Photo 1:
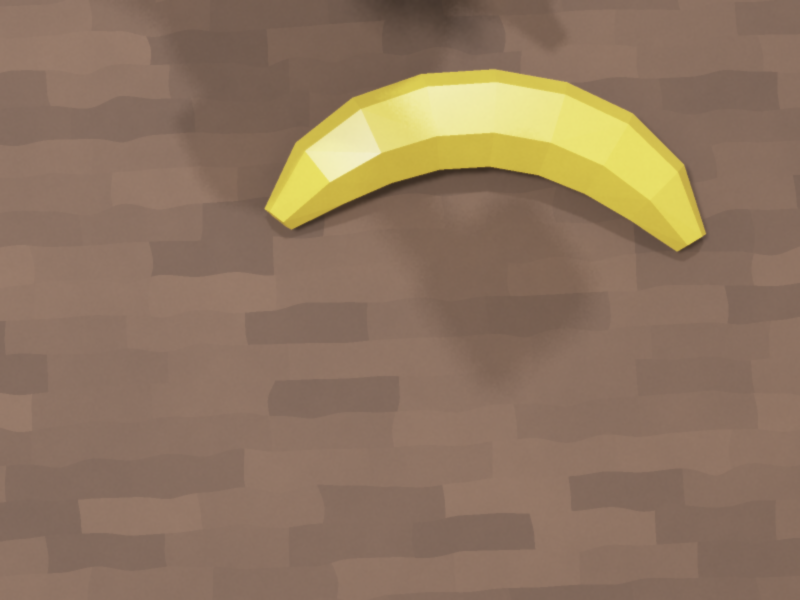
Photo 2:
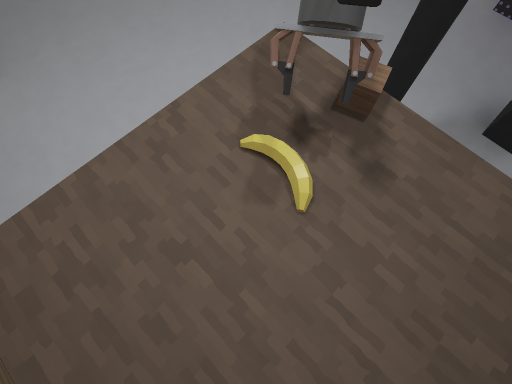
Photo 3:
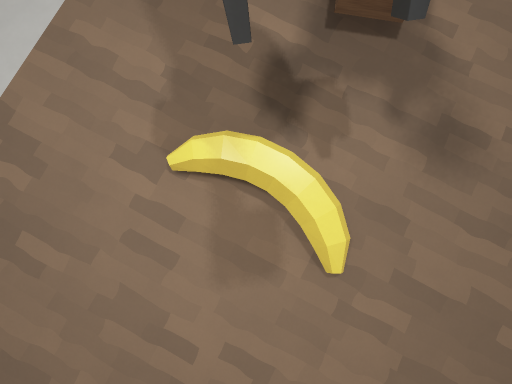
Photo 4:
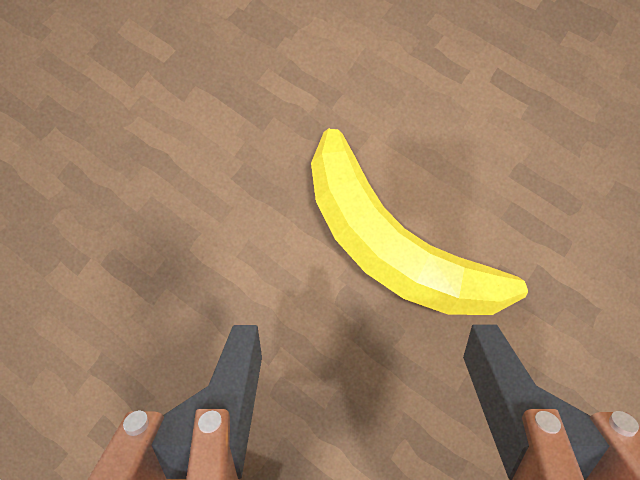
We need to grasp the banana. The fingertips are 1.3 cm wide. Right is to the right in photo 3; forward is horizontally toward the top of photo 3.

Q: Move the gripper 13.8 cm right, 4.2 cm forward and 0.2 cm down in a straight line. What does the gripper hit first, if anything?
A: Nothing
